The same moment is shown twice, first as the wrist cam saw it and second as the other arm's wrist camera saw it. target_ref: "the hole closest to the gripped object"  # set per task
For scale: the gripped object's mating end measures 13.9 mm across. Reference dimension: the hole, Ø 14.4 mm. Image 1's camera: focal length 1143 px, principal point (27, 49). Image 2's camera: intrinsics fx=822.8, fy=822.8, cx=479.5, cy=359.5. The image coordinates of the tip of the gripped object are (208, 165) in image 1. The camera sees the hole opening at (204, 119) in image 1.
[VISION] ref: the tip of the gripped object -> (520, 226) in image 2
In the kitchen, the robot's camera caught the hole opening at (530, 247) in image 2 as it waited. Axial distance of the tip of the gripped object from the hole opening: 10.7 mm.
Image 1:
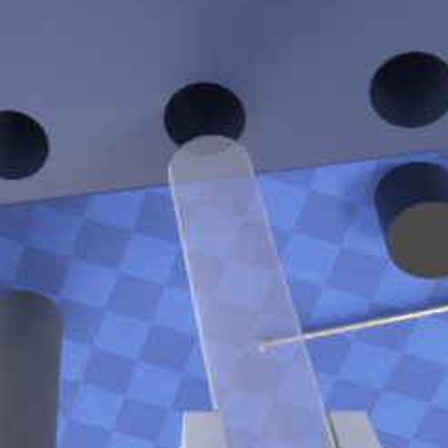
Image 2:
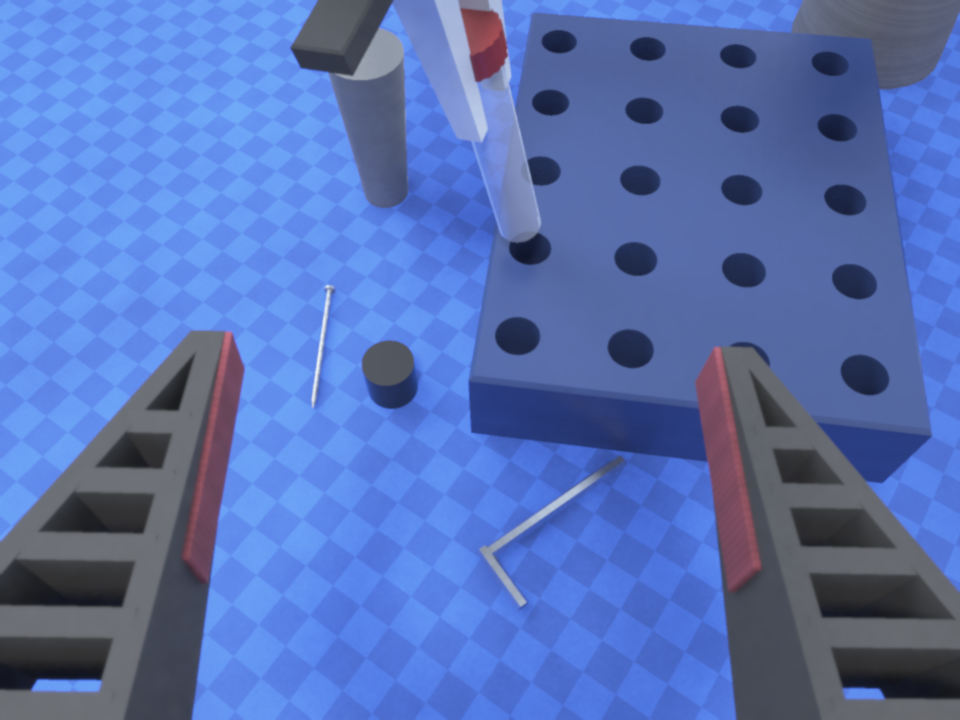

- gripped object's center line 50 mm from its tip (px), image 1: (264, 394)
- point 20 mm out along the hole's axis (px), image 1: (205, 173)
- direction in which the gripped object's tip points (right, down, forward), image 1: [-0.01, -0.52, 0.86]
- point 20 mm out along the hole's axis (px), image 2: (532, 208)
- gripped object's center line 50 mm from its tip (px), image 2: (491, 121)
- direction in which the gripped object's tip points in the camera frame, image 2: [0.20, 0.43, 0.88]
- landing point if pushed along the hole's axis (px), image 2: (519, 246)
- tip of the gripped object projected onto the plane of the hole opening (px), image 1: (207, 137)

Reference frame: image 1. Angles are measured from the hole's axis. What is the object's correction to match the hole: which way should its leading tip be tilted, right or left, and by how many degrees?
Right, 7 degrees

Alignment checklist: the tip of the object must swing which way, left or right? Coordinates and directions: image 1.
right

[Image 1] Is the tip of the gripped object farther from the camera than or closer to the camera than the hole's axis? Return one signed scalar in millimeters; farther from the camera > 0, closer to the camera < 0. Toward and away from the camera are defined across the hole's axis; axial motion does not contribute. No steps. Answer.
4

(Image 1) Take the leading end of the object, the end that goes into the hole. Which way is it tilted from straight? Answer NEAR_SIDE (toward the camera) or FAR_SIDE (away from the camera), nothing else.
NEAR_SIDE

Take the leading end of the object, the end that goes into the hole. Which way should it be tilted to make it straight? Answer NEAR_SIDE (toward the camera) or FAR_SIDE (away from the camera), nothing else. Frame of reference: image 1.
FAR_SIDE

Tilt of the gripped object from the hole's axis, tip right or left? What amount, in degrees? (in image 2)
right, 10°

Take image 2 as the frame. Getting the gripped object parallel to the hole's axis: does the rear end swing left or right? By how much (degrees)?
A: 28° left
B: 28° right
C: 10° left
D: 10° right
D
